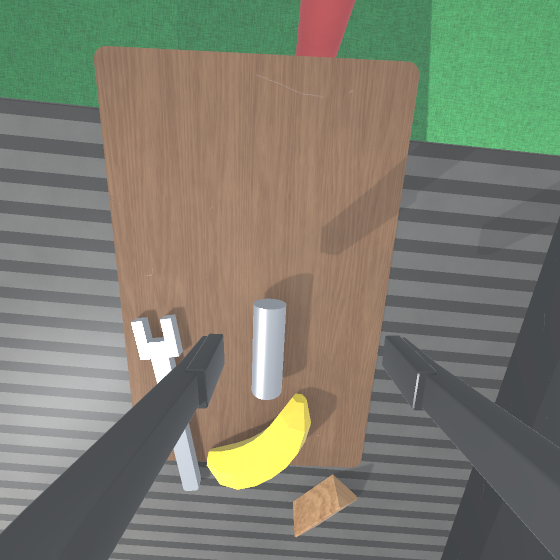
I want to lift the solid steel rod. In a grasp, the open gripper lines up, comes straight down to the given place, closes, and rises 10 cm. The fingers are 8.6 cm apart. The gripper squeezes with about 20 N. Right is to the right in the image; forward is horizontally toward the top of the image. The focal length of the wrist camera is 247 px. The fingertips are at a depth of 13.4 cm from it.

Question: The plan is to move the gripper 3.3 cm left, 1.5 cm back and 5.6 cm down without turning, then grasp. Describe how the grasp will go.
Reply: It's held firmly, and lifts cleanly.
